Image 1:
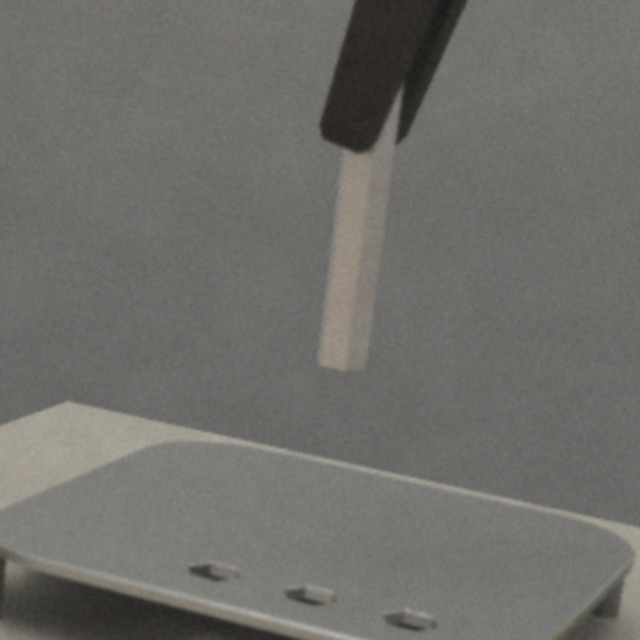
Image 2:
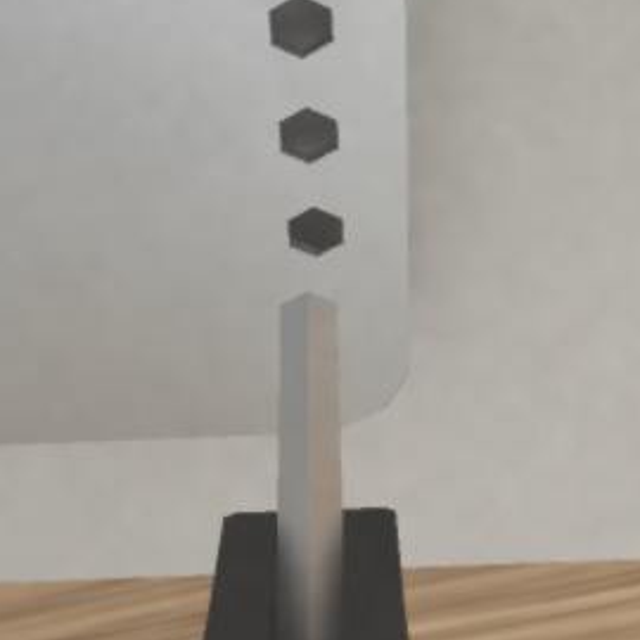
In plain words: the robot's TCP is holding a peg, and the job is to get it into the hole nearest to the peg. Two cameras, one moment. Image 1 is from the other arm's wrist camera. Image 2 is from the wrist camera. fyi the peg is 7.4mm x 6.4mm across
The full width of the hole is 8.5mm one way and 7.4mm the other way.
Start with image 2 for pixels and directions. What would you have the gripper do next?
It's lined up and straight, so guide it straight in.
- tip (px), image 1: [341, 364]
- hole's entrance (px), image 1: [310, 595]
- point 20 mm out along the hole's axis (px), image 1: [327, 464]
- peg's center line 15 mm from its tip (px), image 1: [354, 259]
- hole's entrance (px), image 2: [308, 136]
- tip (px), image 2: [309, 316]
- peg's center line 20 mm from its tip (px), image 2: [310, 444]
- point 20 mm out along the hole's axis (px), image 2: [308, 234]
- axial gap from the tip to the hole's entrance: 34.8 mm
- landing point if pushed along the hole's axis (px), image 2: [310, 135]
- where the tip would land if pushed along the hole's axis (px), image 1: [311, 595]
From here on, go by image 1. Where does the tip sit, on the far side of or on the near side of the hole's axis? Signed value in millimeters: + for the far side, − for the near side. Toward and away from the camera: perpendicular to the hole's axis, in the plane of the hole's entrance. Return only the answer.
-0.3
